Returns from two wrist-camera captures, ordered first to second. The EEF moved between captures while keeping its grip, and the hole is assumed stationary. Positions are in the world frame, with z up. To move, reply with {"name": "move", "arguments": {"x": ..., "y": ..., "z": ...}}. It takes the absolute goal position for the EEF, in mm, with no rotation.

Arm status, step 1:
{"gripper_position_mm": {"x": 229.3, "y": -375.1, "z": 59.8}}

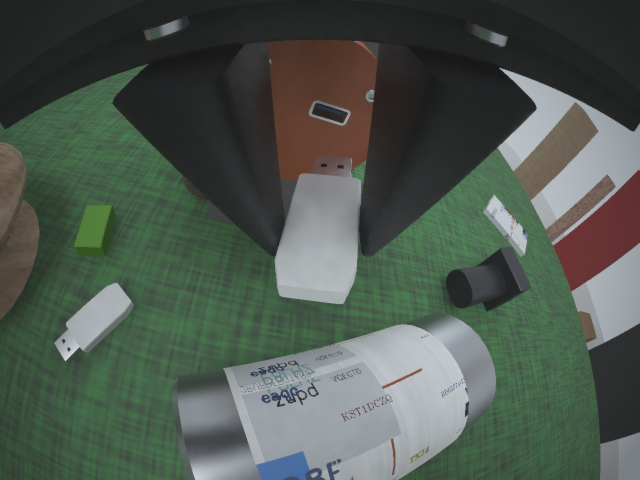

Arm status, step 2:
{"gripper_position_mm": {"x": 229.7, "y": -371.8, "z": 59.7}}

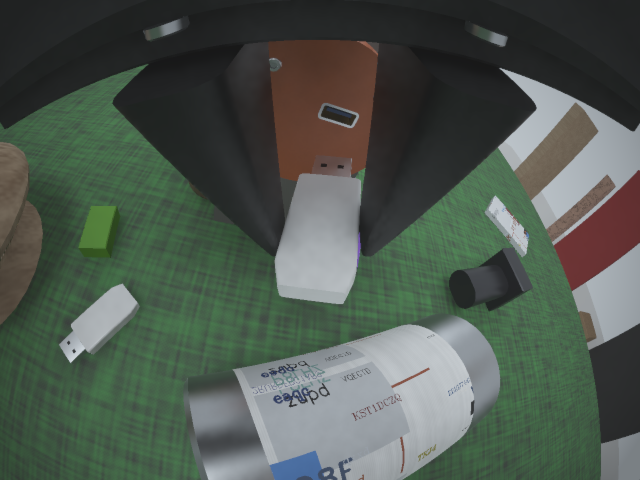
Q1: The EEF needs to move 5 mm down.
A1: {"name": "move", "arguments": {"x": 229.7, "y": -371.8, "z": 54.7}}
